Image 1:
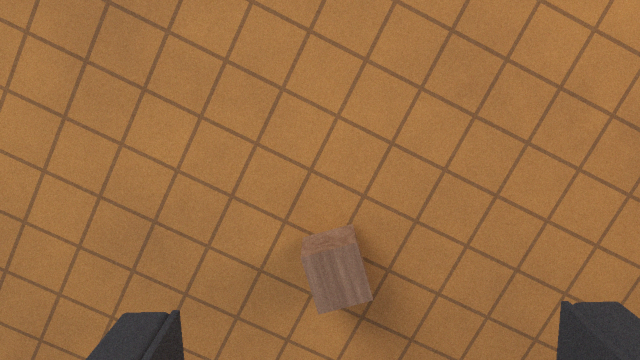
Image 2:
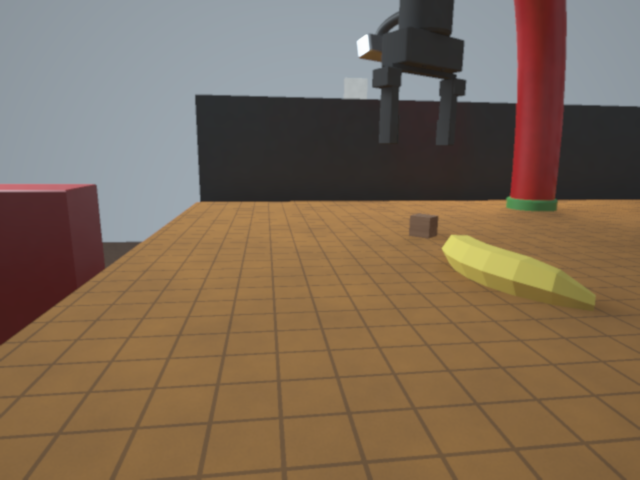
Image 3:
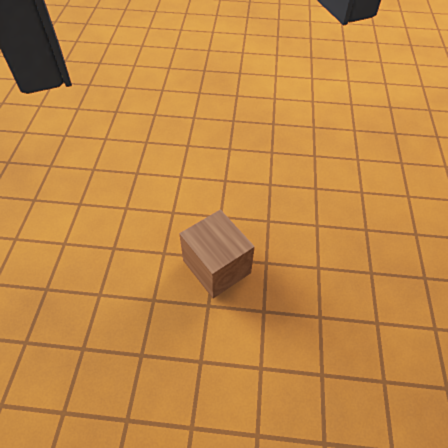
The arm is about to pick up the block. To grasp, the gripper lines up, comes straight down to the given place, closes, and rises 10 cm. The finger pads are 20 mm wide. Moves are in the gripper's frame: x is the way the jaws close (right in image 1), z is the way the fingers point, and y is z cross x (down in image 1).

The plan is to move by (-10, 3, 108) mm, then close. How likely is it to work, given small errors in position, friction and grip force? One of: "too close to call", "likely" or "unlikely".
too close to call

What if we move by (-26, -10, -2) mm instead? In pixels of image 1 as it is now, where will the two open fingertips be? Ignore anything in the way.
(71, 317) and (455, 308)

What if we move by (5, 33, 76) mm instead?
(252, 318) and (476, 313)

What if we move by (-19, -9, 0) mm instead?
(100, 315) and (479, 306)
